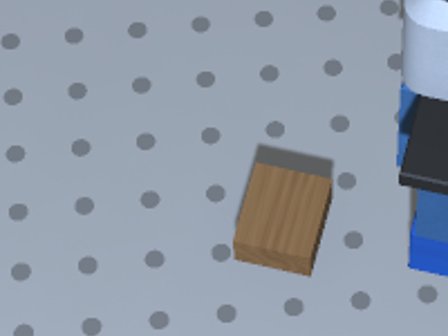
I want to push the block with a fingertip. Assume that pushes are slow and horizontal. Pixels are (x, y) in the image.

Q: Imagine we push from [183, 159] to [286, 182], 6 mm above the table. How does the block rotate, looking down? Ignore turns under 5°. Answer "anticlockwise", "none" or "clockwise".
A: clockwise

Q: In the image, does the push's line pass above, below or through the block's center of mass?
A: Above it

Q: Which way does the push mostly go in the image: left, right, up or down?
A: right
